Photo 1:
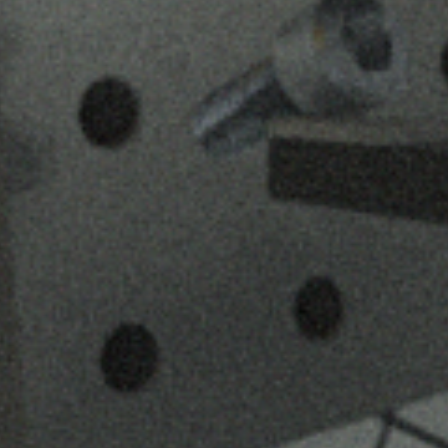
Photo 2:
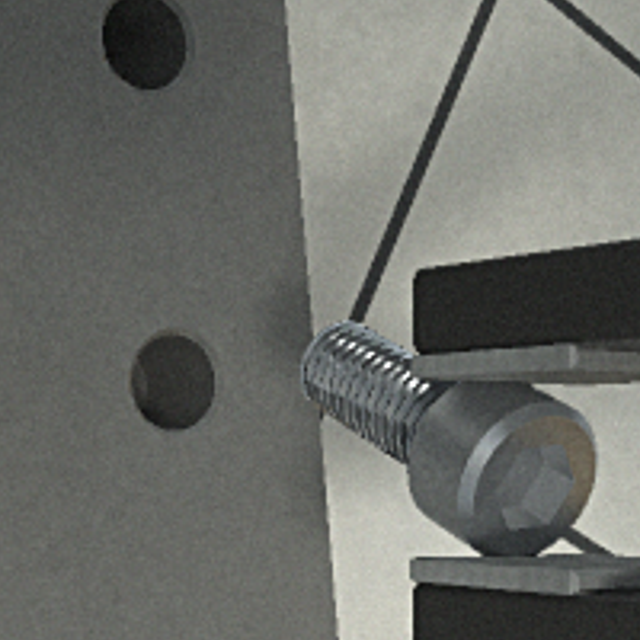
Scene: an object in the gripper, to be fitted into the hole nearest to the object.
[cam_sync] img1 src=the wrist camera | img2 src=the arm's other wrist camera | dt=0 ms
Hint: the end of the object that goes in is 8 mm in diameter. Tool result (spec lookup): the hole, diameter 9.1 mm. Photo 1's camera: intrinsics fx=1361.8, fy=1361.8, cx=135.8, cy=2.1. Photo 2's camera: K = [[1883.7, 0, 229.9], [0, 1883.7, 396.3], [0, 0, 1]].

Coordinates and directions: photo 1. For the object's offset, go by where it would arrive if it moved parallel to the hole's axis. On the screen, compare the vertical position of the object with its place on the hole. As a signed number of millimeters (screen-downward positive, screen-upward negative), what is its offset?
+0.7 mm

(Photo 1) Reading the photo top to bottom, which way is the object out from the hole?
Toward the bottom

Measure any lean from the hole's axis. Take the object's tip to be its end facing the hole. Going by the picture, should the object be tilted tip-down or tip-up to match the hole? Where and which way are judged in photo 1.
tip-up

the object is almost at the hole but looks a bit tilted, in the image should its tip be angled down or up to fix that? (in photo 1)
its tip should be angled up.

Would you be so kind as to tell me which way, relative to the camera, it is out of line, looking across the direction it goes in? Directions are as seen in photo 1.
Toward the camera

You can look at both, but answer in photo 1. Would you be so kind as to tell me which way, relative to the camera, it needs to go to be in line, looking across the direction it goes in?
Away from the camera
